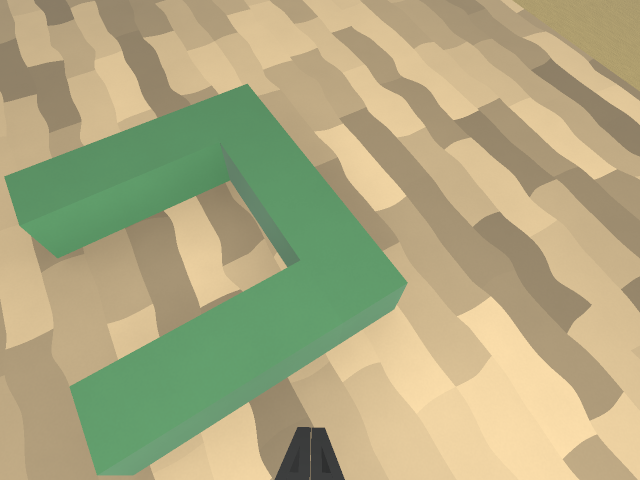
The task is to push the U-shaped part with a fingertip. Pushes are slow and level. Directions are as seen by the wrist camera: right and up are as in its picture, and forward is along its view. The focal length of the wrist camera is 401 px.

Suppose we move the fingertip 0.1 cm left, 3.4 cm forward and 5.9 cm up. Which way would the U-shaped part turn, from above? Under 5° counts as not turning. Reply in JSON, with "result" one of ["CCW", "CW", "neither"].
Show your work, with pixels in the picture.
The push goes from (310, 440) to (309, 251).
In the picture, it goes mostly up.
The center of mass is at (222, 232). Projected to the push's height, it's at (220, 227).
The push's line passes right of the center of mass.
Pushing up, right of the center of mass, turns it counterclockwise.
Answer: {"result": "CCW"}

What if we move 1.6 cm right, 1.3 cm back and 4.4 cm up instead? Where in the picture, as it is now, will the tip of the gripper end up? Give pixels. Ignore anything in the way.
(365, 307)

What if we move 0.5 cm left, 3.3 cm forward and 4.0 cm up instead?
(300, 299)

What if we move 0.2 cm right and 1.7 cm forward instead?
(317, 417)
